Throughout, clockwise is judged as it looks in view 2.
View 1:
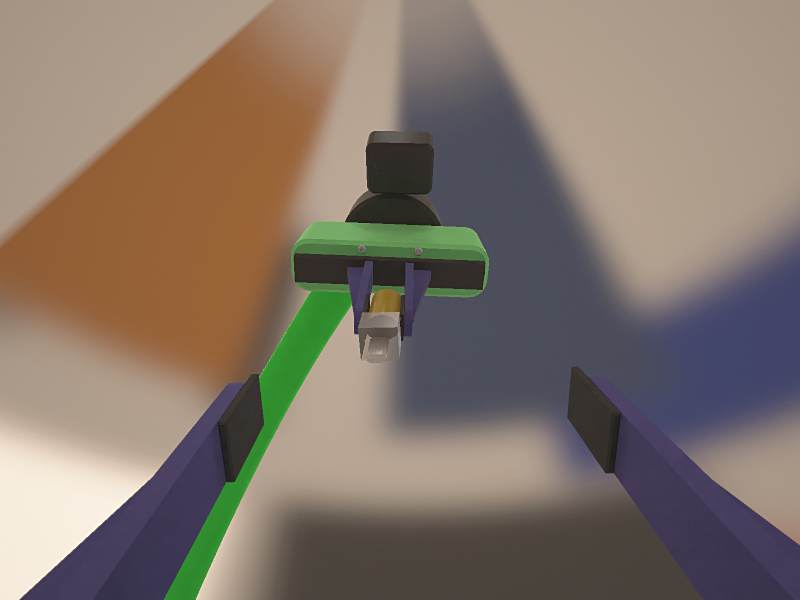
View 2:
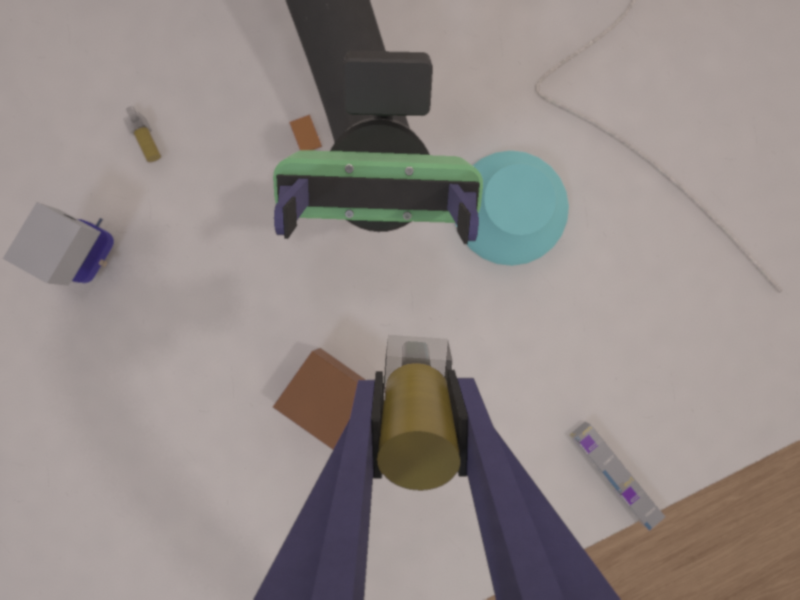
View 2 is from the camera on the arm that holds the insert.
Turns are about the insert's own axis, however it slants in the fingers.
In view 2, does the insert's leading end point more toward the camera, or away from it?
away
